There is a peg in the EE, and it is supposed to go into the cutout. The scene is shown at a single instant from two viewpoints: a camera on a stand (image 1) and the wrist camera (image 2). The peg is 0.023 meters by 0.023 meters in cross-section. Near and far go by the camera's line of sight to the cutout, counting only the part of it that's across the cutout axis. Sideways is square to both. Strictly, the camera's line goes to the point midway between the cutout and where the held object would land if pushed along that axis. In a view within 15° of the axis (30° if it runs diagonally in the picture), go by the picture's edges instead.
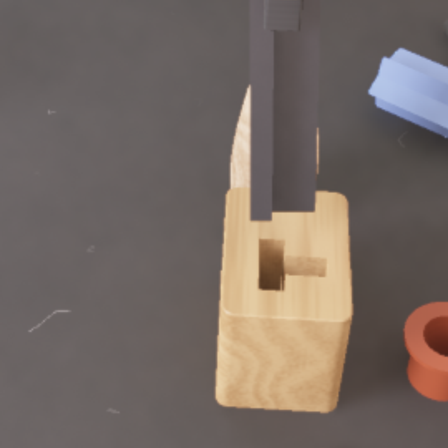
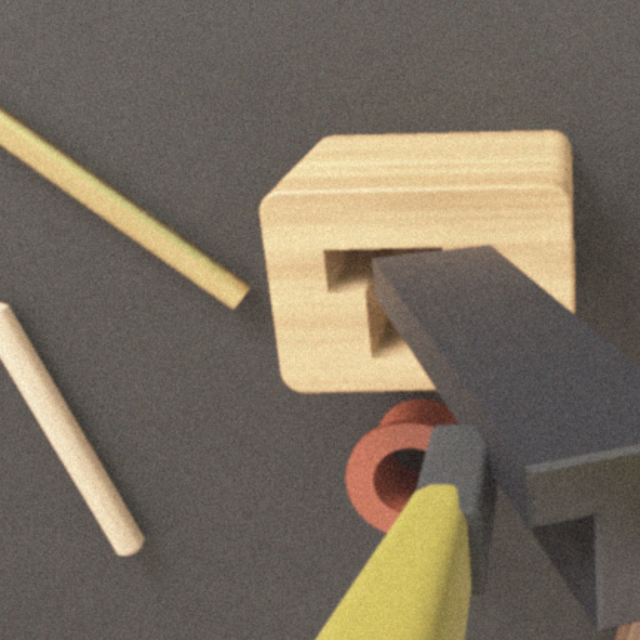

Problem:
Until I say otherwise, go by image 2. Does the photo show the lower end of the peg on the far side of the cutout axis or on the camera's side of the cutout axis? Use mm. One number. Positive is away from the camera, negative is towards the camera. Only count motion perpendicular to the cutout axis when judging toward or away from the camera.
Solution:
-9.7
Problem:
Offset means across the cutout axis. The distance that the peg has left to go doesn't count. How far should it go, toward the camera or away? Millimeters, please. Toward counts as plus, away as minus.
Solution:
-9.7 mm
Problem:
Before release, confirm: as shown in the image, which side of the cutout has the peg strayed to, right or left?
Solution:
Right
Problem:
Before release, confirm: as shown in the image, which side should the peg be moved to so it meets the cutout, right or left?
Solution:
Left
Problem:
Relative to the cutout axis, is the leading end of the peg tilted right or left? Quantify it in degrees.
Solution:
left, 17°
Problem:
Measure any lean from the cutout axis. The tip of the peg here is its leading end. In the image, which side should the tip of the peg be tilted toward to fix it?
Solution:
Right
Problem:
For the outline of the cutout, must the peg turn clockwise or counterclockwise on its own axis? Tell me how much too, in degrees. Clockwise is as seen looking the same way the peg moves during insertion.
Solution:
0°
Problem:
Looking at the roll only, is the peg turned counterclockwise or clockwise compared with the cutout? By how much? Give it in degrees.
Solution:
0°
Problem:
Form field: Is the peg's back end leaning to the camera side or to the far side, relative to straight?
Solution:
The back end leans 12° to the camera side.
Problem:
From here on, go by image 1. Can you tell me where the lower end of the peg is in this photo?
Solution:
[282, 208]
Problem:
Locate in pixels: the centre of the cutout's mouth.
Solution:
[293, 265]
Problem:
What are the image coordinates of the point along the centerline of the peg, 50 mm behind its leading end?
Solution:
[284, 74]
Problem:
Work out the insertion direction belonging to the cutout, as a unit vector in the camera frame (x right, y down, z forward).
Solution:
[-0.02, 0.72, 0.69]
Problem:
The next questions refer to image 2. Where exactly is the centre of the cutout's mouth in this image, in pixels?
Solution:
[388, 304]
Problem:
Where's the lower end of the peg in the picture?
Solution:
[435, 307]
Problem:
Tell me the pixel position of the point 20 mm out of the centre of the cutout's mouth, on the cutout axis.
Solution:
[371, 341]
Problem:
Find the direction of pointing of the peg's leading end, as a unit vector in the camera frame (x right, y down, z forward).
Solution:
[-0.35, -0.27, 0.90]
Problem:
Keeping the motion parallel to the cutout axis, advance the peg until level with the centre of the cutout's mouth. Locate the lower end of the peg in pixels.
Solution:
[444, 279]
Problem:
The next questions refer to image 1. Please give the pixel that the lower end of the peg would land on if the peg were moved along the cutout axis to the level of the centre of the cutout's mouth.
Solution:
[279, 239]
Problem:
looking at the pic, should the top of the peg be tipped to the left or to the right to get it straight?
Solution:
right
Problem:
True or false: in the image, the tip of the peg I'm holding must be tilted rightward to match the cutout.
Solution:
False
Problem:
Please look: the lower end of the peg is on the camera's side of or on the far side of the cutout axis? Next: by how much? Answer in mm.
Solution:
far side, 11.8 mm
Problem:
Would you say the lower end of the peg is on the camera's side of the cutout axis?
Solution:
no
